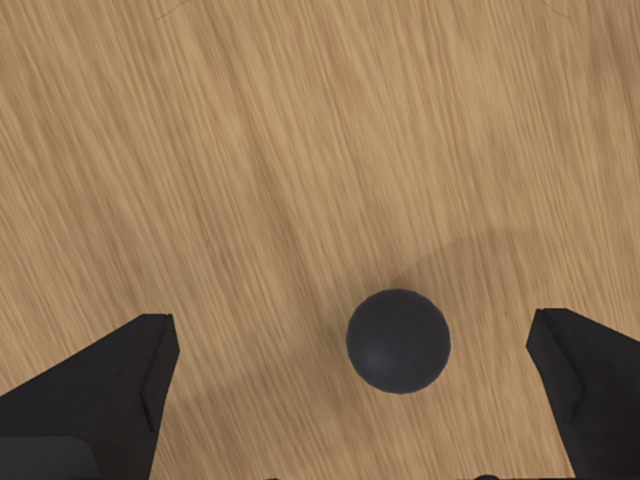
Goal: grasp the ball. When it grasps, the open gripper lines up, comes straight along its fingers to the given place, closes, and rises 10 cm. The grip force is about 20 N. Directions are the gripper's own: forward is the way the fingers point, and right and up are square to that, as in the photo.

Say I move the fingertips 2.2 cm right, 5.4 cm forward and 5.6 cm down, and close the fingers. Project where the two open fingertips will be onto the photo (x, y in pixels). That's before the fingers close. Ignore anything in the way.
[281, 345] and [504, 341]

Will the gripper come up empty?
No

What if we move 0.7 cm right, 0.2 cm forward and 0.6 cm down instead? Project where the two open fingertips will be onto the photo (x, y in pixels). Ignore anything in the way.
[208, 345] and [549, 340]

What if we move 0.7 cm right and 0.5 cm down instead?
[208, 347] and [553, 342]

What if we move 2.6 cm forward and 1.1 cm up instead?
[191, 241] and [504, 238]

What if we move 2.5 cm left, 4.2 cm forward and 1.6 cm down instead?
[137, 283] and [402, 280]

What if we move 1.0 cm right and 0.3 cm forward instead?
[219, 322] and [564, 317]
